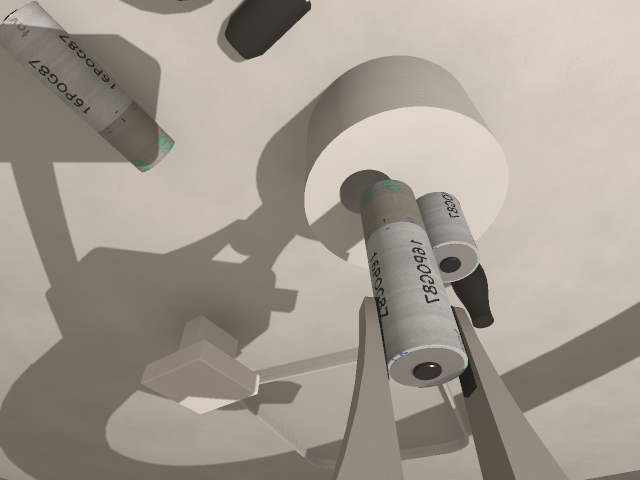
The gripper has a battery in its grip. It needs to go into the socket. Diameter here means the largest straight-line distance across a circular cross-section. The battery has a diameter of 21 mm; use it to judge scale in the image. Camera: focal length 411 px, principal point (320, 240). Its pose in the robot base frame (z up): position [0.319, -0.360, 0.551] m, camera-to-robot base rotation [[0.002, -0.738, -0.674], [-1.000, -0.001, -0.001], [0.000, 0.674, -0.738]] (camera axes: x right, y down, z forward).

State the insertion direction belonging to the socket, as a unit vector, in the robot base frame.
[0.00, 0.00, -1.00]

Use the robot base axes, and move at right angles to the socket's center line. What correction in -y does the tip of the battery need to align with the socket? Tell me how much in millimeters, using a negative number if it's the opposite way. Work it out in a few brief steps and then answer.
Move right ≈ -6.8 mm, along [0.23, -0.97, 0.00]
Move away from the camera ≈ -2.5 mm, along [-0.97, -0.23, 0.00]
y: -6.8 × -0.97 + -2.5 × -0.23 = 7.2 mm
Answer: -7.2

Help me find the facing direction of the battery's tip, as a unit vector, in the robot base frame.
[0.01, 0.03, -1.00]

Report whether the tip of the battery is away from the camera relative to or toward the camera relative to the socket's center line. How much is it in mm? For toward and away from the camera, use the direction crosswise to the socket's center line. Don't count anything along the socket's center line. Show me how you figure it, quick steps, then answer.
Tip at (386, 201), socket at (366, 193)
Gap along the axis ≈ 4.4 mm
Pushed straight in, it lands at (385, 195)
Its miss has a component of 5.2 px away from the camera
Scale that way ≈ 2.07 px/mm
Offset = 5.2 / 2.07 = 2.5 mm
Answer: Away, 2.5 mm

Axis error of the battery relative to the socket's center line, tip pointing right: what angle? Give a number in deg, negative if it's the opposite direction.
-1

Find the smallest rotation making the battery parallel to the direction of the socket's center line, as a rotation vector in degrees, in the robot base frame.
[-2, 0, 0]

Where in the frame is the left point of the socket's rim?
(339, 198)

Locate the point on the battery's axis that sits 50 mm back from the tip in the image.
(411, 306)

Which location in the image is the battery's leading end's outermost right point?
(414, 196)

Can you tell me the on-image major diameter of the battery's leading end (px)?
56 px

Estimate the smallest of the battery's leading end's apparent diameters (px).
43 px

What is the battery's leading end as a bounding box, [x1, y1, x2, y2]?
[359, 179, 414, 222]

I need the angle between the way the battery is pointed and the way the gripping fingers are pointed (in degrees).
2°

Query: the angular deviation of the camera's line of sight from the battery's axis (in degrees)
39°

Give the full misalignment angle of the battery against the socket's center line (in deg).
2°
